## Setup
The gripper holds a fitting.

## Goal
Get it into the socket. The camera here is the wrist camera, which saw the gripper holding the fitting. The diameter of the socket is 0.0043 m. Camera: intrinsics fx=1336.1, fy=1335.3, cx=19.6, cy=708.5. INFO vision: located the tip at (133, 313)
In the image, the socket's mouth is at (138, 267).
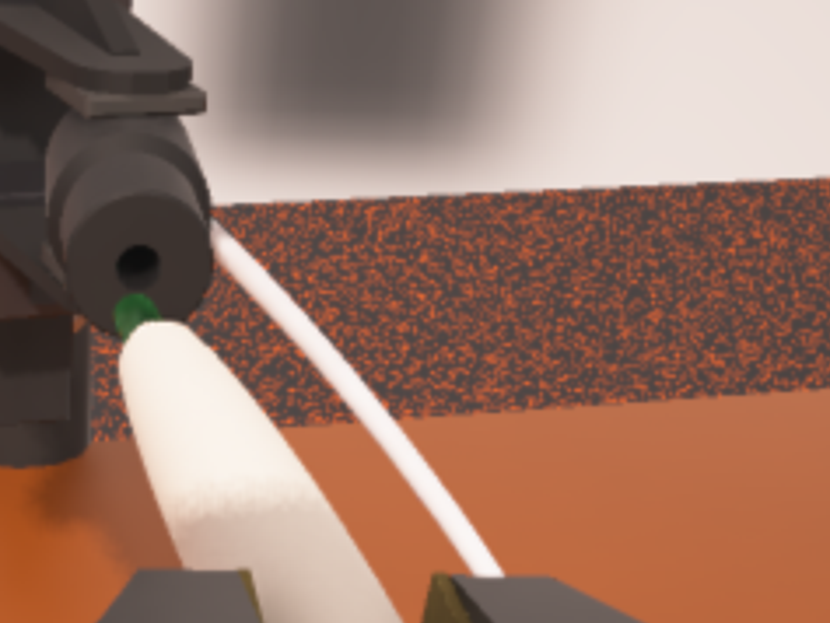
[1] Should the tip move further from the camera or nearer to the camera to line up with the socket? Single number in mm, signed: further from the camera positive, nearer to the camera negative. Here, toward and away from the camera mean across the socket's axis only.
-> -0.3

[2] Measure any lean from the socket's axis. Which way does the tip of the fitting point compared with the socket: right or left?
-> Left

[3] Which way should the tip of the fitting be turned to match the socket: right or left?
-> Right

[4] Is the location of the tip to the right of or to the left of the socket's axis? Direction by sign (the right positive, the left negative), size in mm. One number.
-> -1.2

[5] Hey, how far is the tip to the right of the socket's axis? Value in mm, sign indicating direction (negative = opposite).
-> -1.2

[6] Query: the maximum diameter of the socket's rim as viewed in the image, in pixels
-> 47 px

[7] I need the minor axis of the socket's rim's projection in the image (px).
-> 45 px

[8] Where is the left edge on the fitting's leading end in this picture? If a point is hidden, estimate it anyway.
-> (115, 318)

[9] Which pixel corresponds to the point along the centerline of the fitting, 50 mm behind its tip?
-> (287, 597)

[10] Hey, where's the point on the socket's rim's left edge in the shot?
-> (116, 273)

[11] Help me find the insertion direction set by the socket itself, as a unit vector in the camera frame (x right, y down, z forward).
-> [0.01, -0.58, 0.81]

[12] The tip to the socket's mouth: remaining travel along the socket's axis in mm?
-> 10.9 mm

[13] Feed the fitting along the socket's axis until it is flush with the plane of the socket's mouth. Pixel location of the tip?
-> (126, 273)

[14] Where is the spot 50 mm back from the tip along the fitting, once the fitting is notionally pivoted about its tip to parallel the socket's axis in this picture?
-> (186, 621)
